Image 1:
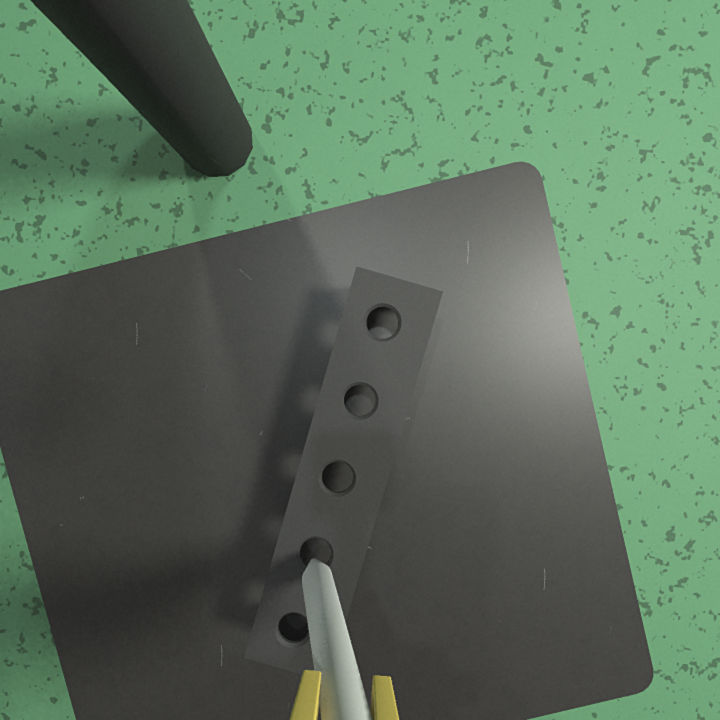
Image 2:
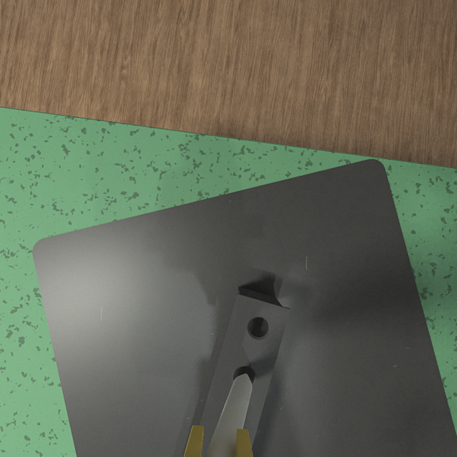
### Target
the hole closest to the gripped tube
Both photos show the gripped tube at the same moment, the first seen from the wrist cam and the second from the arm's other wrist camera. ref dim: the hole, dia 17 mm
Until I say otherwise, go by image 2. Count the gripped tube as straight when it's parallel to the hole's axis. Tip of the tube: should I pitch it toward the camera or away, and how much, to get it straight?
Toward, 3°

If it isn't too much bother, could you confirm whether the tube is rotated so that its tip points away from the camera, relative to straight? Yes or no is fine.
Yes

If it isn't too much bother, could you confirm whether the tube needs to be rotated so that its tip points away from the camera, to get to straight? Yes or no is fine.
No

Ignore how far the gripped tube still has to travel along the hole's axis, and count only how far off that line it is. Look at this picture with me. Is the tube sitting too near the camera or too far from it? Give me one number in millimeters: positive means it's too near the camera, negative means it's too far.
+3 mm

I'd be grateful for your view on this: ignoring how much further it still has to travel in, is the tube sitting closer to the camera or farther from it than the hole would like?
closer

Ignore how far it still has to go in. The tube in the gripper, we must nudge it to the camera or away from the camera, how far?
Away from the camera, 3 mm.

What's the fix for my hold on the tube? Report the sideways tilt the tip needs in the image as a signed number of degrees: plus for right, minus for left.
-14°

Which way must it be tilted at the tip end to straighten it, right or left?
left

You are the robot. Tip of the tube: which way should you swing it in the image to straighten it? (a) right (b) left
b
